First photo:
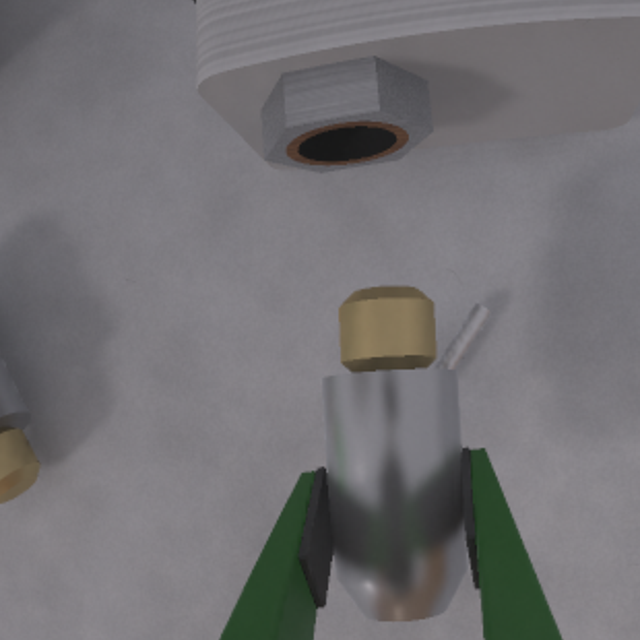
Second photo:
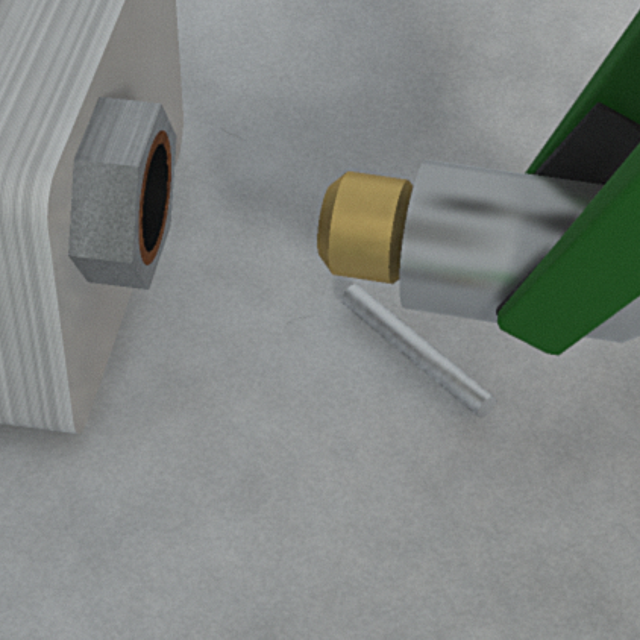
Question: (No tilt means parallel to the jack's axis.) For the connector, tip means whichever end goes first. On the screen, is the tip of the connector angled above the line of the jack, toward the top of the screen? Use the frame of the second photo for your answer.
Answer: Yes

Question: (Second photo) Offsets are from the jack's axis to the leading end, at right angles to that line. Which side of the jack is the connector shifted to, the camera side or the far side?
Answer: The far side, 5.0 mm.

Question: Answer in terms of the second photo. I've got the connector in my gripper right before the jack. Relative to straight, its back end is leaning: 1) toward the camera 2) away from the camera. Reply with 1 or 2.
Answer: 1

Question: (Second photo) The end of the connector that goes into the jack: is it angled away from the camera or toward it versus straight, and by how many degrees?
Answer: Away from the camera, 4.2°

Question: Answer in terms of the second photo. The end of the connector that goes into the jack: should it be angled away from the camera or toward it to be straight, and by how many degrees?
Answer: Toward the camera, 4.2°
